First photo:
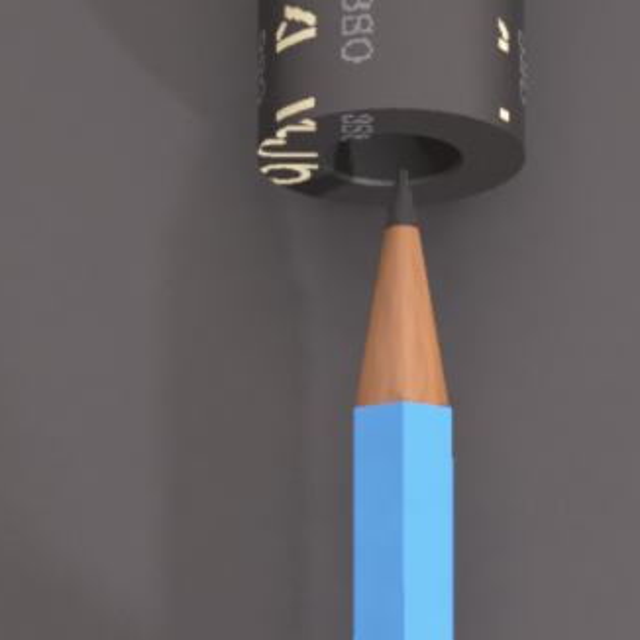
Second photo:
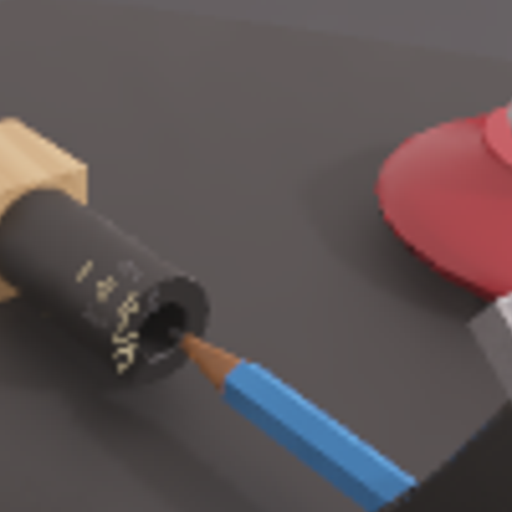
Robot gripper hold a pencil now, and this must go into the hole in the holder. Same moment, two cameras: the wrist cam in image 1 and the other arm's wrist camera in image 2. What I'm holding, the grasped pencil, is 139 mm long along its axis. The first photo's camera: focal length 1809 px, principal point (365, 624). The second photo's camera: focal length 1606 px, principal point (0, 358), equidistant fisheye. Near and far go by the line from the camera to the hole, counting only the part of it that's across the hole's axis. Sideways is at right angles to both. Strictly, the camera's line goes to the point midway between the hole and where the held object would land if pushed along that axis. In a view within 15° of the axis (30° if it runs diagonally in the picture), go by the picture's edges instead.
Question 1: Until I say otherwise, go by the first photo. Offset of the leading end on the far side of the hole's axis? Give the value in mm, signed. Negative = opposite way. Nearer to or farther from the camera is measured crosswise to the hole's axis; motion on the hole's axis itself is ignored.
-1
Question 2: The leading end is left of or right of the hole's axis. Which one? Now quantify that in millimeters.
right, 1 mm
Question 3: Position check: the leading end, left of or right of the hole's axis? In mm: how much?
right, 1 mm
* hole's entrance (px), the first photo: (391, 160)
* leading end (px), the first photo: (401, 170)
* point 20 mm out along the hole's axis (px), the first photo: (391, 377)
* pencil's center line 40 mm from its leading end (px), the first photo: (402, 612)
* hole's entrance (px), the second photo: (162, 331)
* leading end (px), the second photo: (169, 330)
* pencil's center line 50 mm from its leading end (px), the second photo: (336, 454)
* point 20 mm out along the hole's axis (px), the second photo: (224, 378)
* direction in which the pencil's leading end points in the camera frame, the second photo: [-0.54, -0.46, 0.70]
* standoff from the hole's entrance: 1 mm
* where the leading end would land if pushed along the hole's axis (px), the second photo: (166, 327)
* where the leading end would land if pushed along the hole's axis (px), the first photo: (401, 158)
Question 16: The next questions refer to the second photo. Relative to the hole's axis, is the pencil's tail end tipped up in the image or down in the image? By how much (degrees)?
0°
